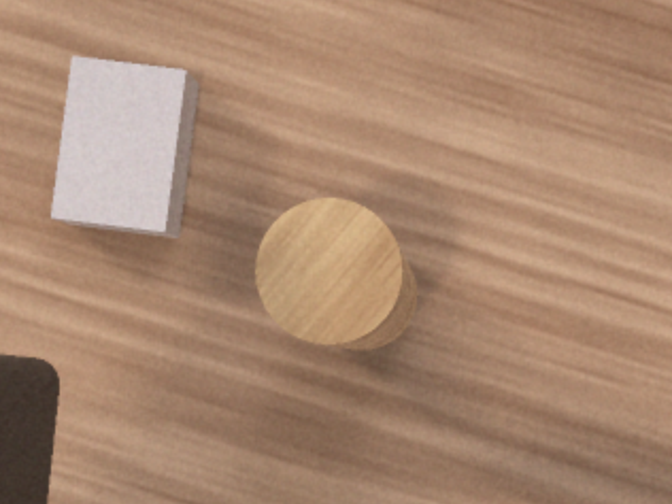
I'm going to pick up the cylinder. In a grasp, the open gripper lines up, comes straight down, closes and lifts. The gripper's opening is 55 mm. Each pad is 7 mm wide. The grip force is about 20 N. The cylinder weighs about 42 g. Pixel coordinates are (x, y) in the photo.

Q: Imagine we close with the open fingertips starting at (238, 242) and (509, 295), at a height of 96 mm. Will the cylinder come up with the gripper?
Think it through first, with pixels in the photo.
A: Way in: clear.
The fingers overlap it by 20 mm from their tips.
Width at the pads: 28 mm
Once gripped, the pads press on it head-on.
Weight: about 42 g
Center of mass: (347, 284), 3 mm horizontally from the middle of where it's gripped
The pads can hold that.
Answer: Yes
